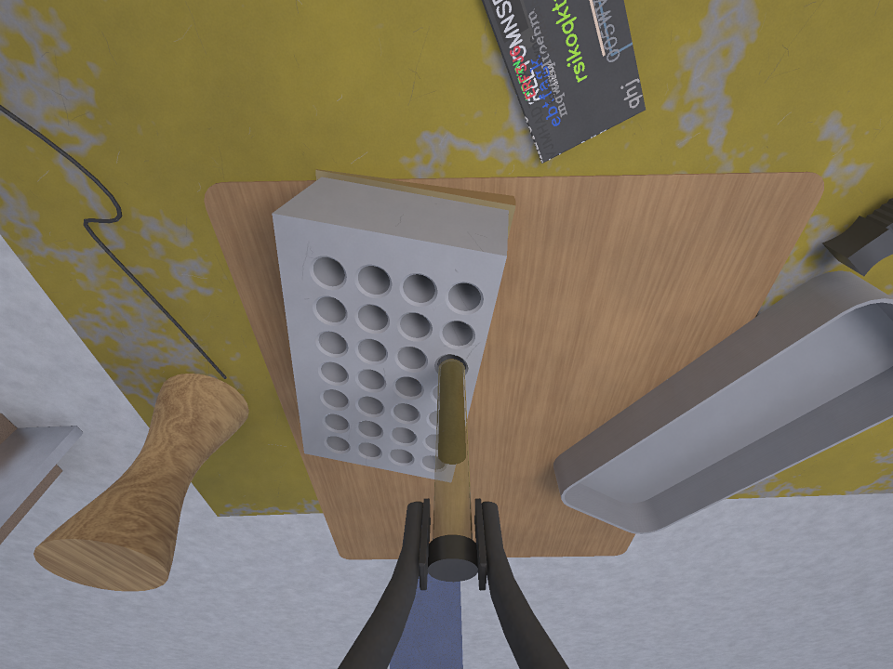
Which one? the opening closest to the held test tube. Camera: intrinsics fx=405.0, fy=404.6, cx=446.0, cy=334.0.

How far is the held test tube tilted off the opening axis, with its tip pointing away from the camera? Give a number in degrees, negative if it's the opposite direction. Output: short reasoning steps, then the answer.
Tip at (451, 367)
50 mm back along its center line: (452, 453)
If it were straight, that would be at (435, 452)
The difference has a component of 1.5 px closer to the camera
At about 1.61 px/mm, that's 1.5 / 1.61 = 0.9 mm
Its tail end leans asin(0.9 / 50) = 1° that way, so its tip points farther from the camera
Answer: 1
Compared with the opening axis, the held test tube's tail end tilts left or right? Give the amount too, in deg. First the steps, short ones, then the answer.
Tip at (451, 367)
50 mm back along its center line: (452, 453)
If it were straight, that would be at (435, 452)
The difference has a component of 16.5 px right
At about 2.59 px/mm, that's 16.5 / 2.59 = 6.4 mm
Its tail end leans asin(6.4 / 50) = 7° that way, so its tip points left
Answer: 7° right
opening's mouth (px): (451, 367)
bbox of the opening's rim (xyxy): [437, 356, 465, 378]
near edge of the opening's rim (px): (453, 356)
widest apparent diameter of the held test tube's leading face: 24 px
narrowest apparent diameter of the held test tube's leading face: 18 px
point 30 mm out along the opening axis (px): (442, 413)
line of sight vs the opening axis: 42°
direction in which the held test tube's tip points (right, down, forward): [0.01, -0.59, 0.80]
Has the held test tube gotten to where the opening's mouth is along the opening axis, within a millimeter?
yes
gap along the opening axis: 0.8 mm
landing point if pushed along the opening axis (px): (451, 366)
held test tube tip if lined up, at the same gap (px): (451, 368)
